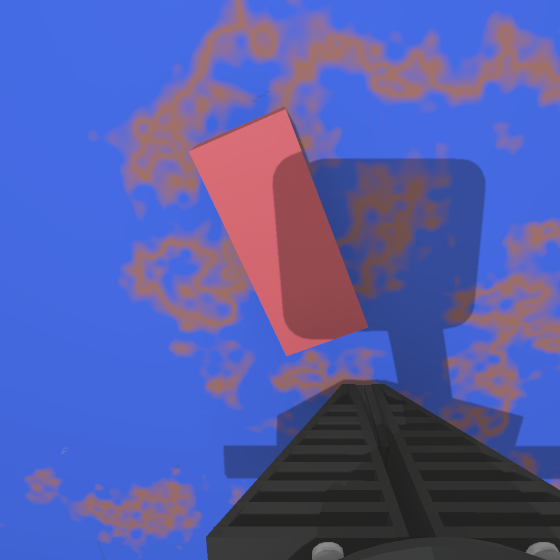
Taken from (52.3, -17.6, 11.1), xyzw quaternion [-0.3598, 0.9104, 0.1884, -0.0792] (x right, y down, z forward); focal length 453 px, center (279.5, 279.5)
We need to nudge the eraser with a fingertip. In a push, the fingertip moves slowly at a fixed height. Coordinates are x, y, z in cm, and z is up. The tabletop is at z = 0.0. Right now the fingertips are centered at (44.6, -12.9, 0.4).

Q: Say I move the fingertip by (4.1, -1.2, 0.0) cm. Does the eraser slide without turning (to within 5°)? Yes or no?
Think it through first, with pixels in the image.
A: The push goes from (360, 406) to (286, 294).
In the image, it goes mostly up.
The center of mass is at (285, 238).
The push's line passes left of the center of mass.
Pushing up, left of the center of mass, turns it clockwise.
Answer: No
